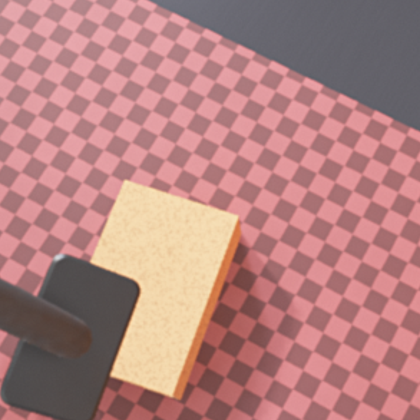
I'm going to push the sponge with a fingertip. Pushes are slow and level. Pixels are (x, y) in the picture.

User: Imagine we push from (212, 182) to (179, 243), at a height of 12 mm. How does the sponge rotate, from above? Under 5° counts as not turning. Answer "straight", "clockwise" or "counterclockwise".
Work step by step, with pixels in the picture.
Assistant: In the picture, it goes mostly down.
The center of mass is at (152, 290).
The push's line passes through the center of mass.
Pushing down, through the center of mass, slides it with almost no turn.
Answer: straight
